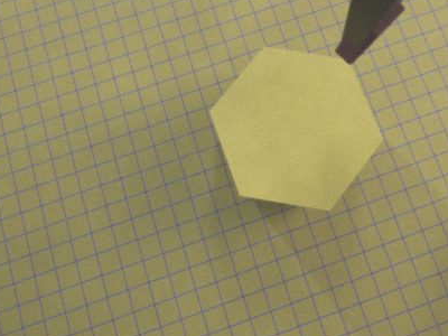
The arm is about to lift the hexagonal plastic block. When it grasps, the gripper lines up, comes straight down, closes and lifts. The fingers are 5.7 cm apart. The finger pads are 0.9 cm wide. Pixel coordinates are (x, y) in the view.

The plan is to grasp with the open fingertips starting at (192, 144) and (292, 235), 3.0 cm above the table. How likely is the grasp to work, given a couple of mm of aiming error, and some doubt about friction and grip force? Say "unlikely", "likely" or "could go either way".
unlikely
